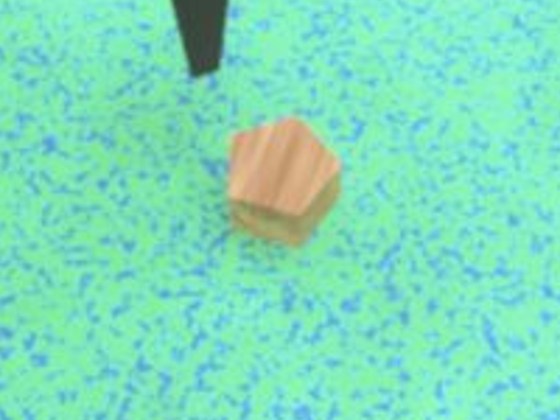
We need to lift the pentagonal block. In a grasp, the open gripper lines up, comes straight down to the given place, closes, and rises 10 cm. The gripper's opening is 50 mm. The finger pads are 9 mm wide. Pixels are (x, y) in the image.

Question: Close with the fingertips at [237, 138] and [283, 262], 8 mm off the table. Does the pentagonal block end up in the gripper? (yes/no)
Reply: yes
